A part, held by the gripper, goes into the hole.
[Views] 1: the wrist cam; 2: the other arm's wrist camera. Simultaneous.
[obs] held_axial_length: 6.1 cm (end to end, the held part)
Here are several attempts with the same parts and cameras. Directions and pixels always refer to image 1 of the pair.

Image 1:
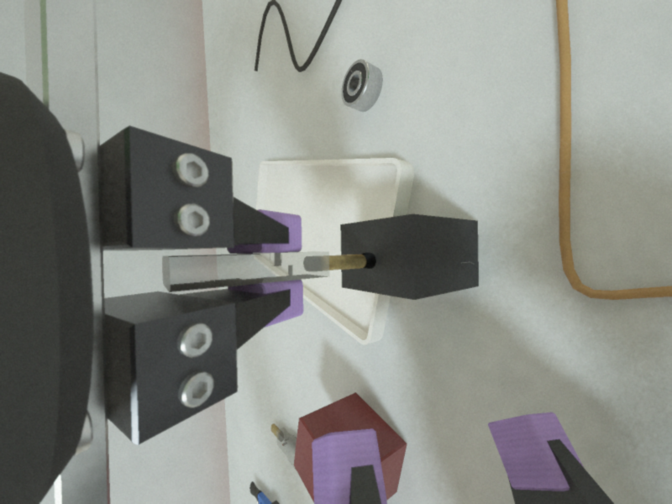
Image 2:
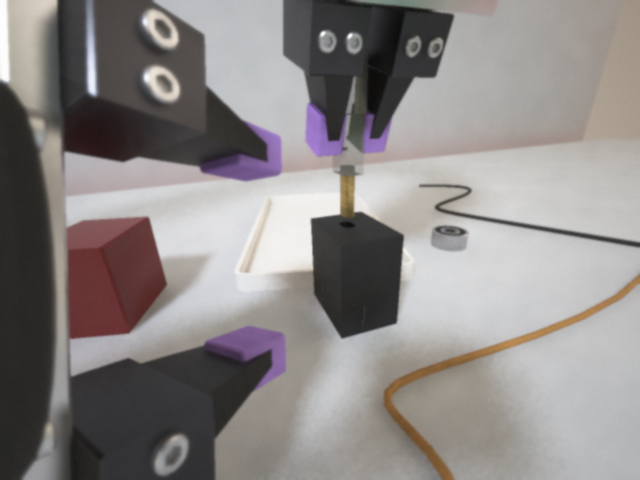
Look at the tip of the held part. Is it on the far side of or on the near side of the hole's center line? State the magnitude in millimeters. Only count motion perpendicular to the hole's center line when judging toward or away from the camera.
0 mm
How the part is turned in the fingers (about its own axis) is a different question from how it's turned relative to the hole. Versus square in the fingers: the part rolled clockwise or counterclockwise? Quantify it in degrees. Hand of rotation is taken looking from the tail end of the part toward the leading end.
0°
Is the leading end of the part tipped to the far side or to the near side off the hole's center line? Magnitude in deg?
0°
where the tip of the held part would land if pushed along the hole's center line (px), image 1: [367, 260]
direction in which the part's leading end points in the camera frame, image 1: [0.80, -0.02, 0.60]

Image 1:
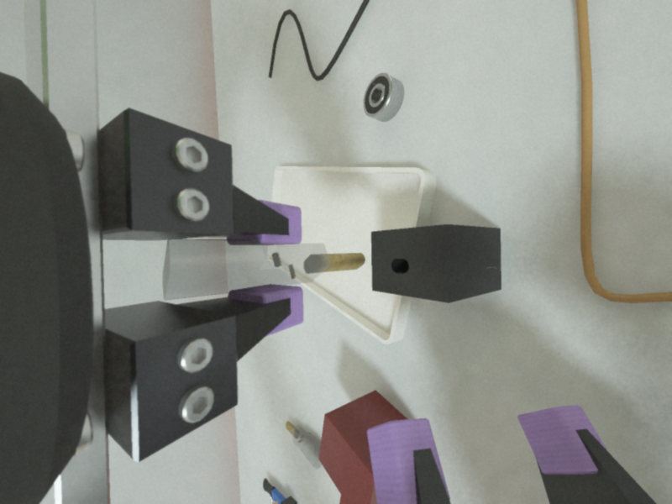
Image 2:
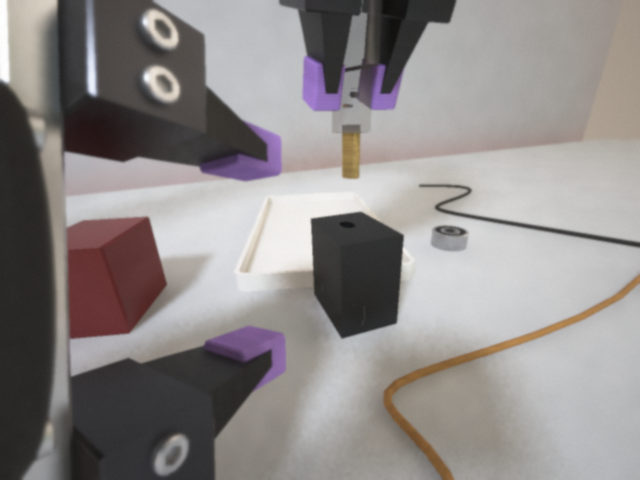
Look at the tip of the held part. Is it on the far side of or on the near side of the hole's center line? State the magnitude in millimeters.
2 mm to the far side
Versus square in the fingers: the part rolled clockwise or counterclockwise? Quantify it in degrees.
28° counterclockwise
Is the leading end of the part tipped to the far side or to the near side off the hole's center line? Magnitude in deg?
1° to the far side
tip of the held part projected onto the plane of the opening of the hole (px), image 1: [394, 259]
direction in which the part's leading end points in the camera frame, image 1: [0.79, -0.02, 0.61]
